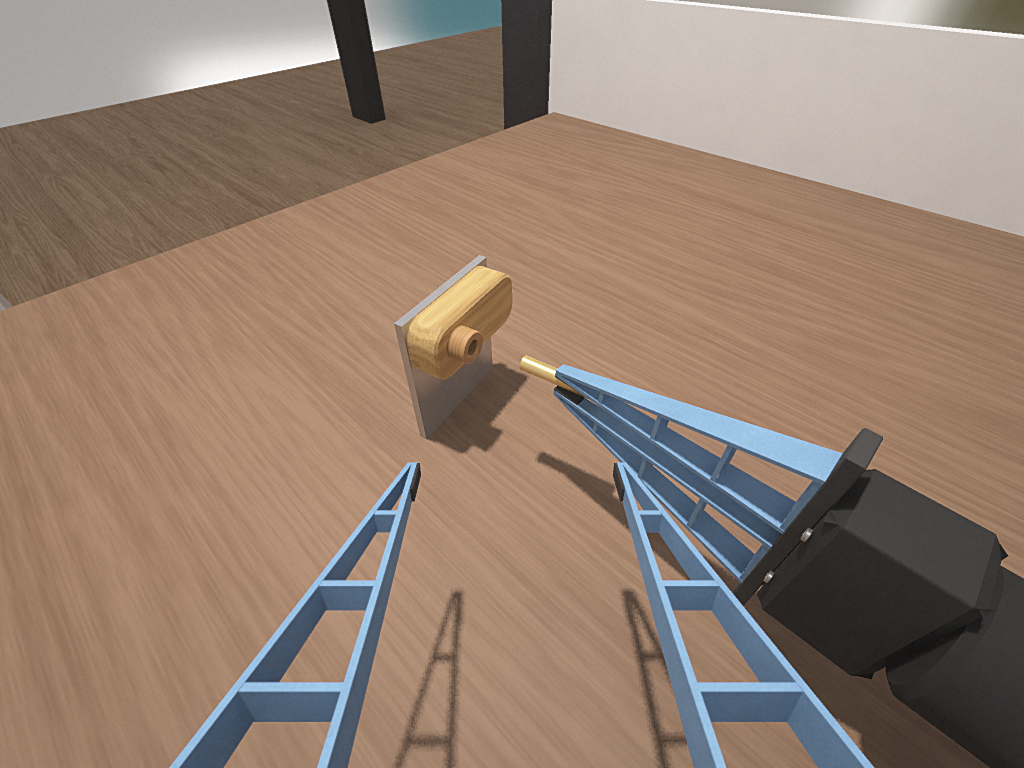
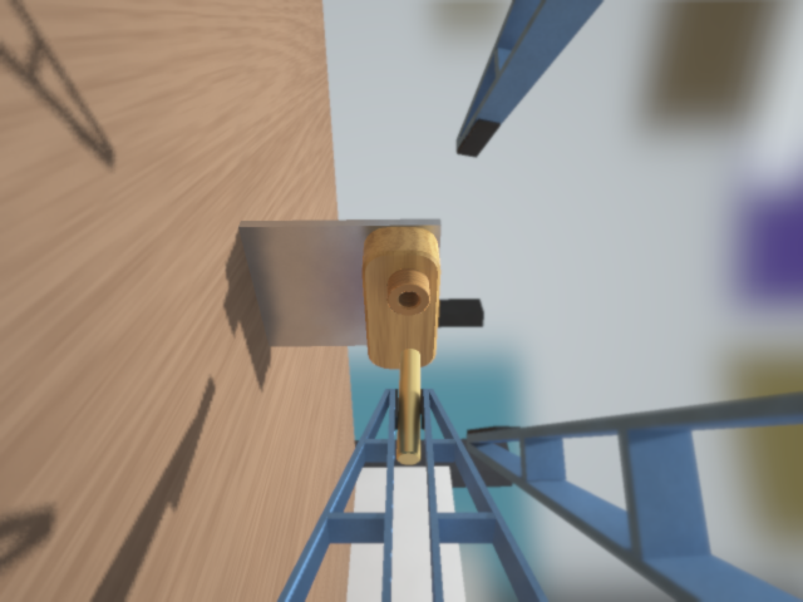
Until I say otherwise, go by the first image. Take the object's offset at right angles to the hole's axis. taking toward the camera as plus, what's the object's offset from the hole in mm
-2.8 mm

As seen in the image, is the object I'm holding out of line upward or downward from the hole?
upward

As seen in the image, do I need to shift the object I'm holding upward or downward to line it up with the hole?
downward
